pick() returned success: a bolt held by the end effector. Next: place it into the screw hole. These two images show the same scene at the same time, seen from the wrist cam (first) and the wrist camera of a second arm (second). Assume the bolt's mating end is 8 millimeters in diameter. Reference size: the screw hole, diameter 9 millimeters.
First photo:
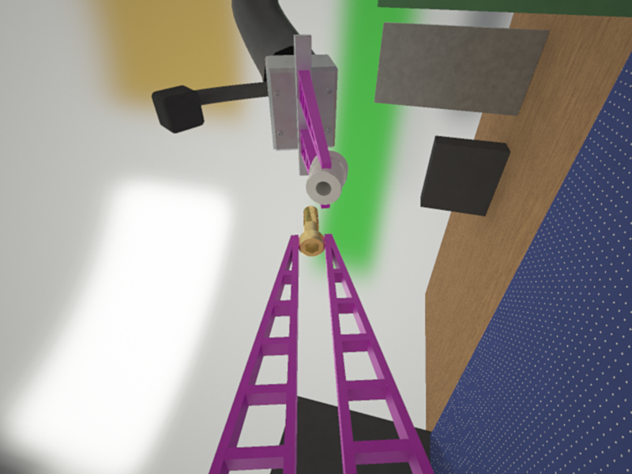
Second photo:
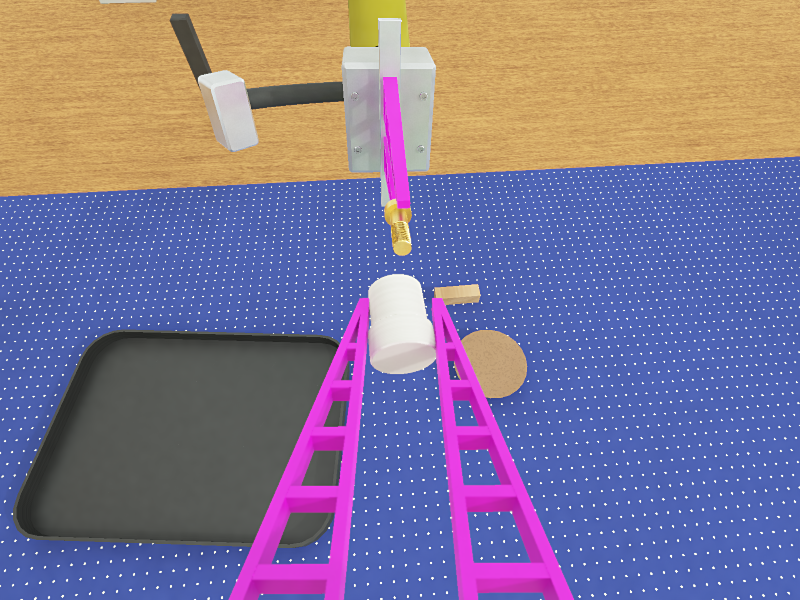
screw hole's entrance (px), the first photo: (323, 188)
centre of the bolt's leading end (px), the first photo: (310, 211)
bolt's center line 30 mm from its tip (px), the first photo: (311, 246)
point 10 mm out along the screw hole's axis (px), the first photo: (320, 196)
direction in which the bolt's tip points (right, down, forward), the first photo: [-0.04, -0.60, 0.80]
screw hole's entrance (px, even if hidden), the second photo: (394, 290)
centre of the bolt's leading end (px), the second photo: (402, 248)
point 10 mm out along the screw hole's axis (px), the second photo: (391, 271)
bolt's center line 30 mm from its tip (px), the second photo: (397, 210)
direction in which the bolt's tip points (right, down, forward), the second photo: [0.08, 0.67, -0.73]
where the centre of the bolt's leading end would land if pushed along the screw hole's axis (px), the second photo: (408, 282)
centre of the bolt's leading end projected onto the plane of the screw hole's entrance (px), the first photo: (315, 196)
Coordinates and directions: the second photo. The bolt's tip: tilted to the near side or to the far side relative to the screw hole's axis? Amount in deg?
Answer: near side, 11°
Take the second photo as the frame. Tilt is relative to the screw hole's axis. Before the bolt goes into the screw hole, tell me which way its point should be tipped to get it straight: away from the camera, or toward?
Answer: Away
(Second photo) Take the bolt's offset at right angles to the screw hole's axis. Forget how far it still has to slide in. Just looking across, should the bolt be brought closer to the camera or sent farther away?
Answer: farther away
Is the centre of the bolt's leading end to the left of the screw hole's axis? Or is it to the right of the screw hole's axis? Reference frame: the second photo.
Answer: right
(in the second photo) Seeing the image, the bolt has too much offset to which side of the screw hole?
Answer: The right
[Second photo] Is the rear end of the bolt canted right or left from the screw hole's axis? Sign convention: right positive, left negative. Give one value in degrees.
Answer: +2
